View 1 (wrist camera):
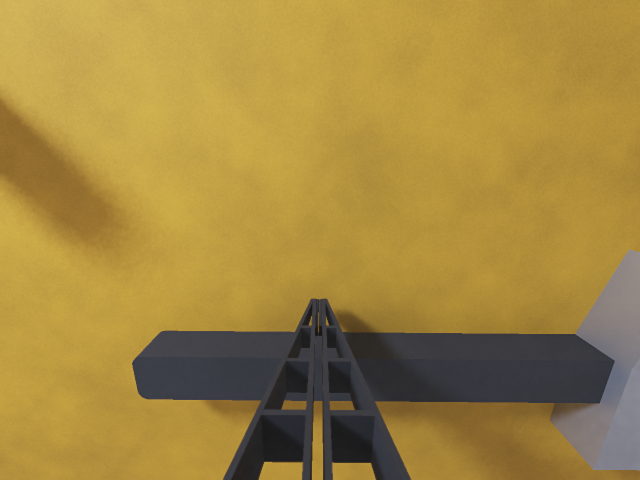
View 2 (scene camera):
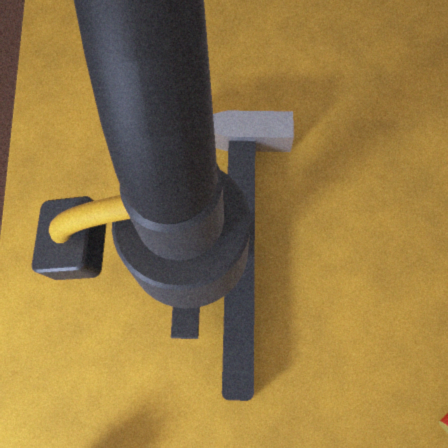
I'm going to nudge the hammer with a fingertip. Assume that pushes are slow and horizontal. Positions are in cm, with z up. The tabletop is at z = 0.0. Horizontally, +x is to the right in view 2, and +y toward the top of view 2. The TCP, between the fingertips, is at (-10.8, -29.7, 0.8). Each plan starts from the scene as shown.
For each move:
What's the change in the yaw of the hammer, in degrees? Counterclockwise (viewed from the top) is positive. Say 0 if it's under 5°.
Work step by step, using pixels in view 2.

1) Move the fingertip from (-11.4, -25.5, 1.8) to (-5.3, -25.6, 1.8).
Center of mass: (245, 146)
Path: (193, 243) to (260, 244)
Looking along the push, its line passes 10.4 cm right of the center of mass.
Pushing on the right turns it counterclockwise.
Answer: 17

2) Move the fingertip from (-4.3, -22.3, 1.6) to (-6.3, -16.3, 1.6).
Center of mass: (245, 146)
Path: (270, 212) to (247, 155)
Looking along the push, its line passes 0.2 cm left of the center of mass.
The fingertip meets that side 69° from head-on, so it slides along it, and the force ends up left of the center of mass.
That turns it clockwise.
Answer: -11

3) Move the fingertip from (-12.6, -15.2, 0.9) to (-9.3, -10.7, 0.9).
Center of mass: (245, 146)
Path: (184, 149) to (217, 110)
Looking along the push, its line passes 4.9 cm left of the center of mass.
Pushing on the left turns it clockwise.
Answer: -36
